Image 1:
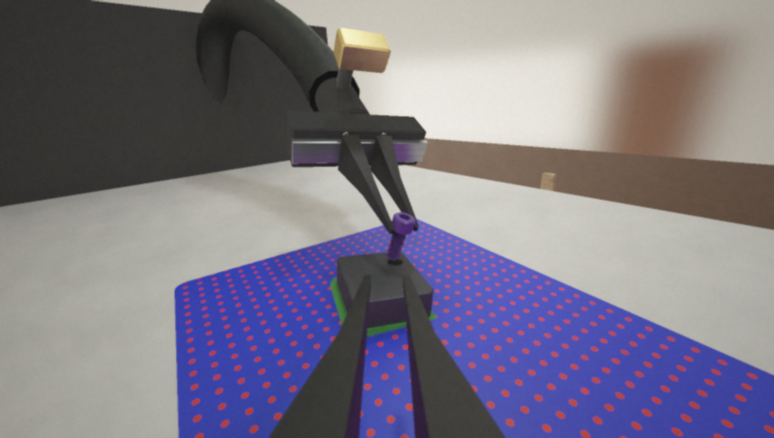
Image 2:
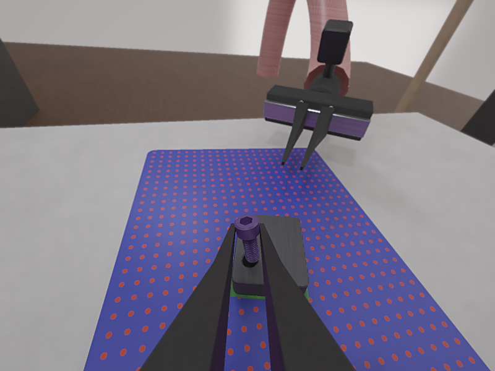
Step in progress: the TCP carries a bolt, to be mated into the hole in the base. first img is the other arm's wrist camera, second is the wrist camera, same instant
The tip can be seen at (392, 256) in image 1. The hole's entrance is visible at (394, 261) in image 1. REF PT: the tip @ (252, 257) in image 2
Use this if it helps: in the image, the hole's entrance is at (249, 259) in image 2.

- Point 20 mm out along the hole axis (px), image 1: (396, 235)
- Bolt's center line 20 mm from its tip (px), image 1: (399, 233)
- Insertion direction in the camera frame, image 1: [-0.05, 0.94, 0.33]
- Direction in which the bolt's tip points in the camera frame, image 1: [-0.25, 0.87, 0.43]
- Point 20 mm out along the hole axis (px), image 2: (250, 243)
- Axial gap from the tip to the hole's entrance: 3.9 mm
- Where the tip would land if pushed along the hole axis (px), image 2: (252, 260)
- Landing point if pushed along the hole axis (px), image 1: (392, 261)

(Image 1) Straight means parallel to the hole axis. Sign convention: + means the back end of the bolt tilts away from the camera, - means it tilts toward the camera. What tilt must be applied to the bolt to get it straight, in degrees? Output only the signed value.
+7

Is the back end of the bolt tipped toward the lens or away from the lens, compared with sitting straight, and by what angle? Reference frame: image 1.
Toward the lens, 7°

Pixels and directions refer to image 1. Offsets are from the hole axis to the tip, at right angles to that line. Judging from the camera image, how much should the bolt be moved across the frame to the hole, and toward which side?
2.1 mm toward the right

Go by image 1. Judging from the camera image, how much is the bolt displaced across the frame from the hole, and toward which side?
2.1 mm toward the left

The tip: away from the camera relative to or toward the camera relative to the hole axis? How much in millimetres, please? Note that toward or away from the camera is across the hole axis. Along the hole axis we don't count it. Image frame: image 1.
0.4 mm toward

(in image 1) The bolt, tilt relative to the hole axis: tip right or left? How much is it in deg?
12 degrees left

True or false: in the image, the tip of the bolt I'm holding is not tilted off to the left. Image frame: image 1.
False
